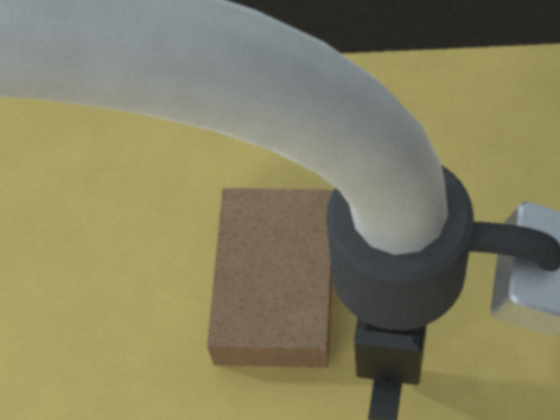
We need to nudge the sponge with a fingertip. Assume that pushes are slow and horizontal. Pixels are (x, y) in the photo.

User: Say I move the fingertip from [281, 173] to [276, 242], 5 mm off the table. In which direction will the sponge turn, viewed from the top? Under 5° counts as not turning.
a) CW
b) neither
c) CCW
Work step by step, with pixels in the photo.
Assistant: In the photo, it goes mostly down.
The center of mass is at [274, 276]. Projected to the push's height, it's at [275, 283].
The push's line passes through the center of mass.
Pushing down, through the center of mass, slides it with almost no turn.
Answer: b
